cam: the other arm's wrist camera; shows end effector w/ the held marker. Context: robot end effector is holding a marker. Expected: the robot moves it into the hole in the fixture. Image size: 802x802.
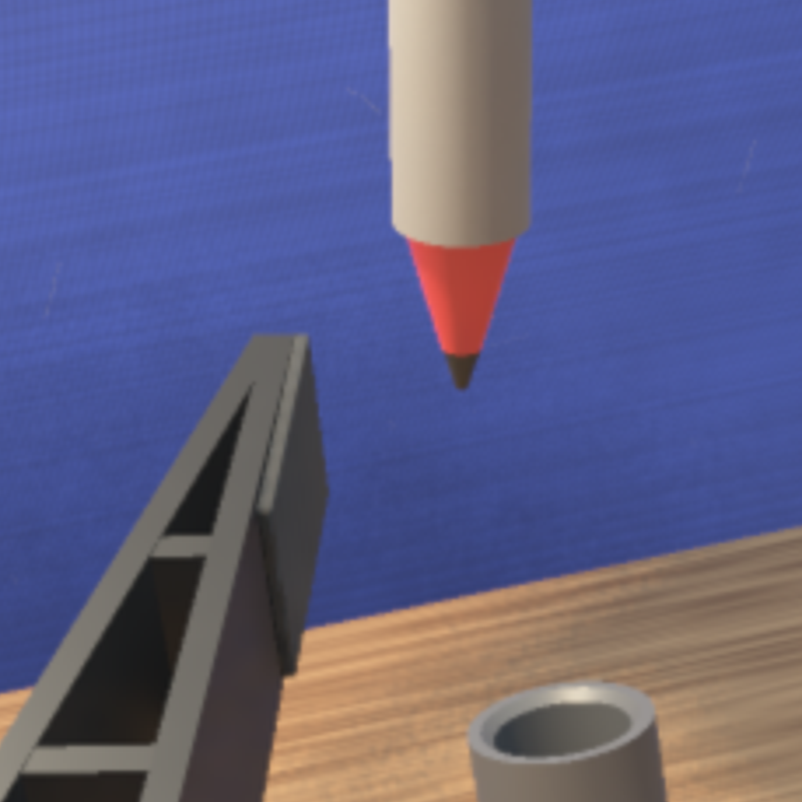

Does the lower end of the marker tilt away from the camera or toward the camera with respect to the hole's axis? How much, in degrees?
9° away
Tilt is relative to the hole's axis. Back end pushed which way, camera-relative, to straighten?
Away from the camera.
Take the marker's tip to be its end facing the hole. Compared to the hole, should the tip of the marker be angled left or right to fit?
Right.
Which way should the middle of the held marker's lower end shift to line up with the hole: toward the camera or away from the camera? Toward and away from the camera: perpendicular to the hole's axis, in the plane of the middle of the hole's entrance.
Toward
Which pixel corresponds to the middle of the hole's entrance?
[560, 721]
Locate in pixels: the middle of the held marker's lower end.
[461, 387]
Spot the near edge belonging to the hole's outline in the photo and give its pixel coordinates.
[566, 750]
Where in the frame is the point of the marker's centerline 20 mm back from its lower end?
[461, 225]
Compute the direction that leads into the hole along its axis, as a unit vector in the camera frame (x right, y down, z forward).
[0.13, 0.94, 0.30]
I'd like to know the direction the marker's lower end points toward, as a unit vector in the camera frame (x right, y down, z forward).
[-0.02, 0.90, 0.44]
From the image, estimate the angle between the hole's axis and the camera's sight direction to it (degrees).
66
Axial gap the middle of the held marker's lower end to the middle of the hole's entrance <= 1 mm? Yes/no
No
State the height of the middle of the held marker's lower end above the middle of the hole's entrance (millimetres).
40.9
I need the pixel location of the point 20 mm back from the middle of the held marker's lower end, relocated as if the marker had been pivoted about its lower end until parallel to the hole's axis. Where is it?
[435, 219]
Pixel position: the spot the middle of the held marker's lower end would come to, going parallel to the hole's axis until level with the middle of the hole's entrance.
[512, 708]
